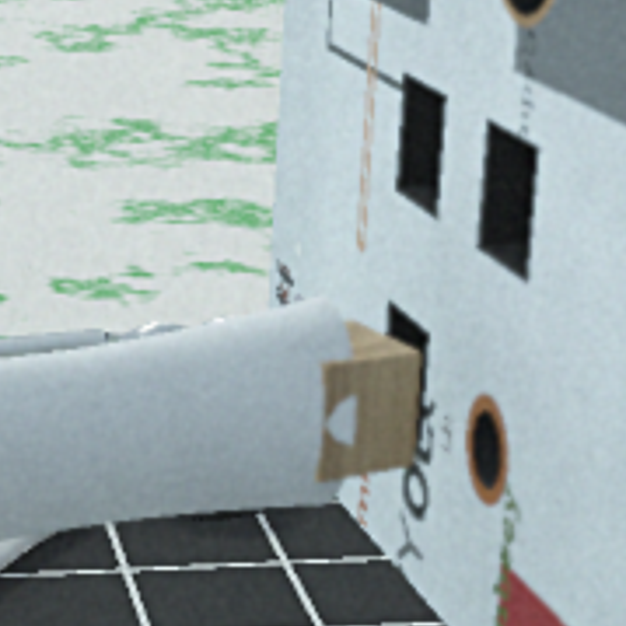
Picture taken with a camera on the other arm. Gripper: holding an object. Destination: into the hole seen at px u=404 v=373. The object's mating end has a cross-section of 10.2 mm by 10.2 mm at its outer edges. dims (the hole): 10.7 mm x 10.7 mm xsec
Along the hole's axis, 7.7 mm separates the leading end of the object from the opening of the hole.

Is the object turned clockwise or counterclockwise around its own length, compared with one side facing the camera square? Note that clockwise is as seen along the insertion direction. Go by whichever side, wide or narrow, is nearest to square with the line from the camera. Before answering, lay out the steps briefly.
Across its tip, its midline runs from (383, 444) to (389, 337)
Square to the camera, that would run from (394, 447) to (378, 335)
So it's rolled about 22° clockwise
Answer: clockwise
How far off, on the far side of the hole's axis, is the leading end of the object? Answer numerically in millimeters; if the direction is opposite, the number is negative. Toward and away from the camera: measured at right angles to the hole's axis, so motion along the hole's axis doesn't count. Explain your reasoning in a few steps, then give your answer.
Tip at (386, 391), hole at (404, 373)
Gap along the axis ≈ 7.7 mm
Pushed straight in, it lands at (469, 386)
Its miss has a component of 64.1 px towards the camera
Scale that way ≈ 3.93 px/mm
Offset = 64.1 / 3.93 = 16.3 mm
Answer: -16.3
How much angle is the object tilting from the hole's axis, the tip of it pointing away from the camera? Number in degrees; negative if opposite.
+13
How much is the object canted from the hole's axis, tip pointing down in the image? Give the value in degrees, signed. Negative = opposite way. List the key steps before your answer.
Tip at (386, 391)
30 mm back along its center line: (65, 440)
If it were straight, that would be at (36, 409)
The difference has a component of 31.6 px down in the image
At about 12.63 px/mm, that's 31.6 / 12.63 = 2.5 mm
Its rear end leans asin(2.5 / 30) = 5° that way, so its tip points up in the image
Answer: -5
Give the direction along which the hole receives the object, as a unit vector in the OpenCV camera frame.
[0.93, -0.02, 0.37]
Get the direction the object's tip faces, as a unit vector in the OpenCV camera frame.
[0.82, -0.09, 0.57]
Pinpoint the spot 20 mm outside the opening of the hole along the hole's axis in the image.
(197, 384)
